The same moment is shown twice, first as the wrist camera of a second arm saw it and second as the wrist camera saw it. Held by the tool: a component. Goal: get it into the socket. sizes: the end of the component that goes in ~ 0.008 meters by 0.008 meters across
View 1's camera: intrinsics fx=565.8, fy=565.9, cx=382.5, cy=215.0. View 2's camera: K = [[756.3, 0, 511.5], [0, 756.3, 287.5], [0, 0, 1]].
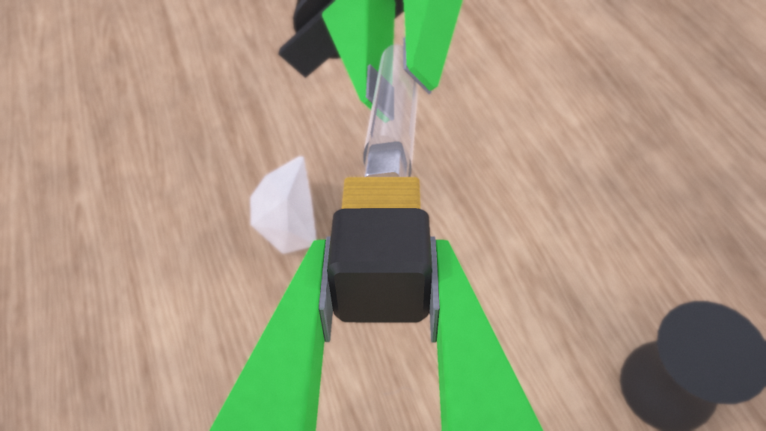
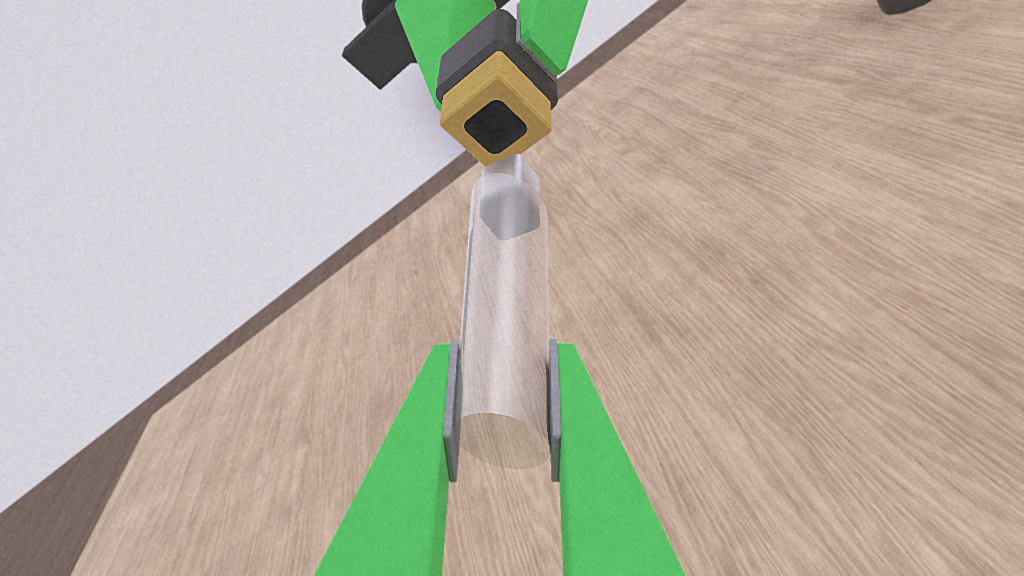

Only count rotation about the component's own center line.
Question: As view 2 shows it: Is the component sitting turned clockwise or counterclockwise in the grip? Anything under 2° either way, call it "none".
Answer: Counterclockwise

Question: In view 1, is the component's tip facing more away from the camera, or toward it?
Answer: Toward

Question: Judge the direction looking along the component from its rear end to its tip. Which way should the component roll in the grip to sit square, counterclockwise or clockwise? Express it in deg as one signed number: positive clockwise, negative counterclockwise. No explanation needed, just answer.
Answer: +29

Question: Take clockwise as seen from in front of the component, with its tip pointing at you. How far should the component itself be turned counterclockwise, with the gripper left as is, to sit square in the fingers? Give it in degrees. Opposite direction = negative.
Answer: +29

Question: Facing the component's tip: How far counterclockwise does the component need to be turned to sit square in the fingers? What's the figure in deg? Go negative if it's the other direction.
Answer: +29
